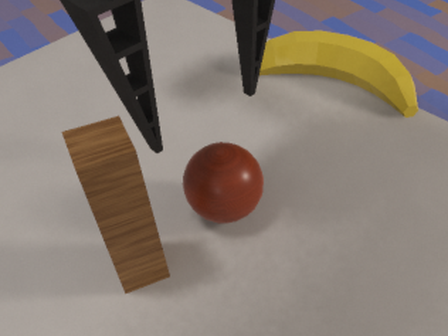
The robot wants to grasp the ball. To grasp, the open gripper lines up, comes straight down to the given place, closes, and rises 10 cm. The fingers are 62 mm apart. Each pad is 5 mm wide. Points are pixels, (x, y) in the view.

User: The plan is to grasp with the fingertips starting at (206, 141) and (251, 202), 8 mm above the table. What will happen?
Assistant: A finger hits the ball on the way in.
